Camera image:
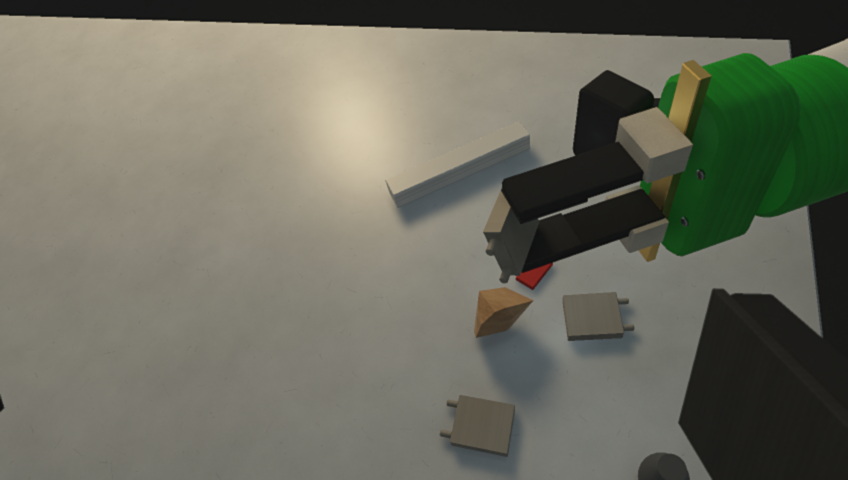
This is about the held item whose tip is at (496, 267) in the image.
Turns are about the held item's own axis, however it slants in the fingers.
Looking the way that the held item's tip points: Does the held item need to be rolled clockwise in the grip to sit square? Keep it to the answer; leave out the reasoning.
no
